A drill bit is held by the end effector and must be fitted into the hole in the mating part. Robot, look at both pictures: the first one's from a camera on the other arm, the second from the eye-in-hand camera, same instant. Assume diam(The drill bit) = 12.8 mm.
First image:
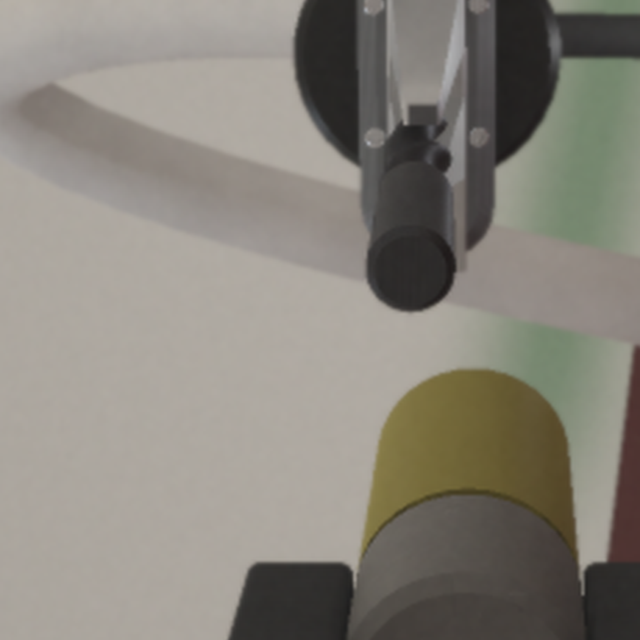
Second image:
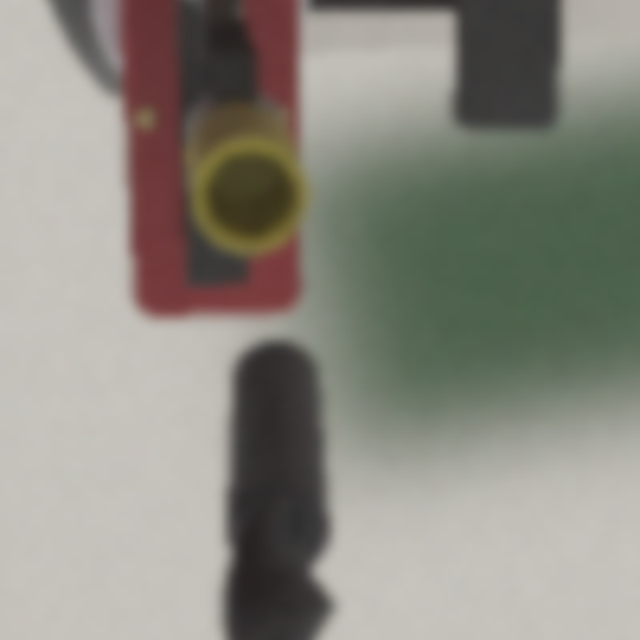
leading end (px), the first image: x=410, y=271
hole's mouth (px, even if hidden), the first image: x=473, y=458
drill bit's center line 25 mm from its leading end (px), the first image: x=413, y=229
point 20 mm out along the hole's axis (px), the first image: x=476, y=383
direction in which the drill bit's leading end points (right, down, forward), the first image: [0.04, 0.17, -0.98]
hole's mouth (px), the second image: x=250, y=195
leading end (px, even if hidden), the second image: x=275, y=377
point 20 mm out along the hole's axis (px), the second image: x=258, y=228
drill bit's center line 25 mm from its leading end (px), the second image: x=276, y=452
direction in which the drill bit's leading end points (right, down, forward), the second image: [-0.06, -0.39, 0.92]
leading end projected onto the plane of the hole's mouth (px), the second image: x=248, y=250
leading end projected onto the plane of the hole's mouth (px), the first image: x=380, y=464
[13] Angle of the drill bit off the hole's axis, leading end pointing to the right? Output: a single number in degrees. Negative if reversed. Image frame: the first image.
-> 1.6
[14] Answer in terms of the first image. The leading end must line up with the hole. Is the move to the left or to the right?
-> right
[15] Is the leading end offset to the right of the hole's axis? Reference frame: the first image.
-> no
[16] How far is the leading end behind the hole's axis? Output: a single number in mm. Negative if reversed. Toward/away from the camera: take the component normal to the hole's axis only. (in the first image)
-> 2
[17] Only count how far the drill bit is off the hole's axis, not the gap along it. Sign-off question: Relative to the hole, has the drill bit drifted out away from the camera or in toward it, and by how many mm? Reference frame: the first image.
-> Out away from the camera, 2 mm
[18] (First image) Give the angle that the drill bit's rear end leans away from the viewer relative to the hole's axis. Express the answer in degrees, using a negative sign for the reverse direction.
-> 4.3
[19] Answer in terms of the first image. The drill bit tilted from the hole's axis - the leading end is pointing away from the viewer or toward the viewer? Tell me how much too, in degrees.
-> 4.3° toward
